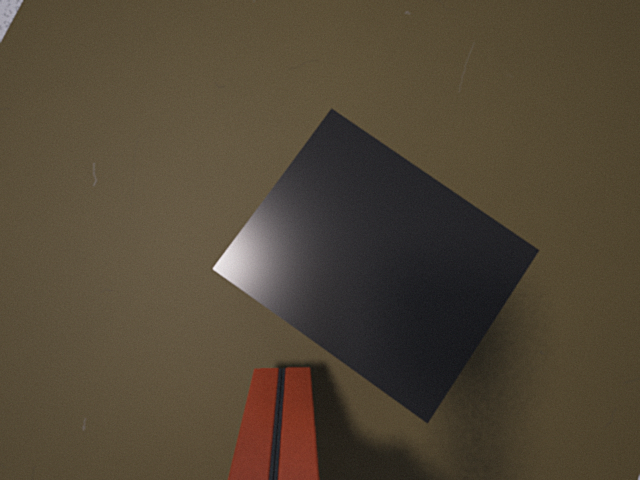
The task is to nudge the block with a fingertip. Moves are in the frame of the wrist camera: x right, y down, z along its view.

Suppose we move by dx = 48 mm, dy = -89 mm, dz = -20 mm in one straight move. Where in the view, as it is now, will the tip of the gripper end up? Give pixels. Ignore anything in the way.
(455, 82)

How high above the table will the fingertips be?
45 mm

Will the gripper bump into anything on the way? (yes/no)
yes
